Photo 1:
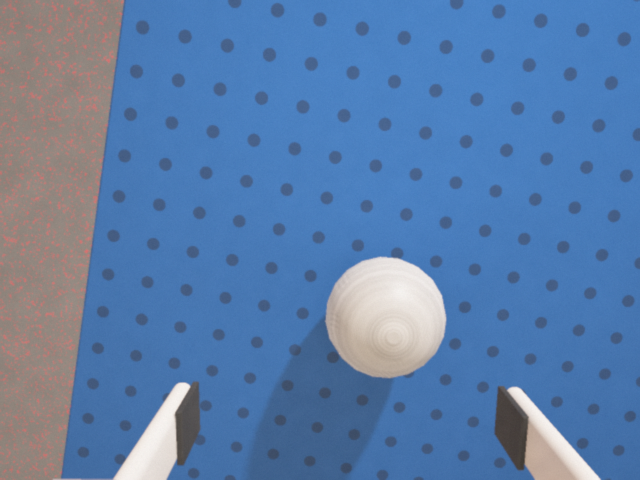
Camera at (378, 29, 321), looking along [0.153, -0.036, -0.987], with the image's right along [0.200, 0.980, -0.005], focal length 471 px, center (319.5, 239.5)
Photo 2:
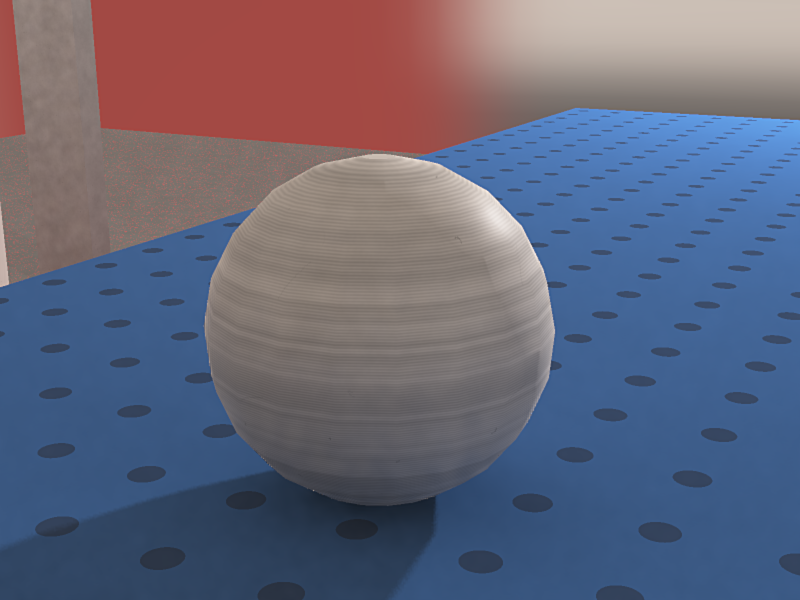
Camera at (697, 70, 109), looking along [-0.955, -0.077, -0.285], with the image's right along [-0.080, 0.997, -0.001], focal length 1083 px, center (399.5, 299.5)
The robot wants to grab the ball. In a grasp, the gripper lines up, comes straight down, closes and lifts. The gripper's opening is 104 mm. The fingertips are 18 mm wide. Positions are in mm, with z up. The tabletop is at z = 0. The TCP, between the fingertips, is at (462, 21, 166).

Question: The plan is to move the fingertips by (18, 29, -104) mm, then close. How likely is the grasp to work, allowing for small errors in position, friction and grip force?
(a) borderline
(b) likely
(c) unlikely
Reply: c

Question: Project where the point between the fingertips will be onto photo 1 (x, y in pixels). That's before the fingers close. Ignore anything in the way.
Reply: (393, 334)

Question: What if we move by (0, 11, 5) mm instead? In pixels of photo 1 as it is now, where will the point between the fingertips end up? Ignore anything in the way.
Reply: (379, 408)

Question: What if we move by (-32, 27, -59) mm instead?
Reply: (384, 269)

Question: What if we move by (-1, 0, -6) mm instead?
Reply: (346, 395)

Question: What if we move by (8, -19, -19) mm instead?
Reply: (301, 411)
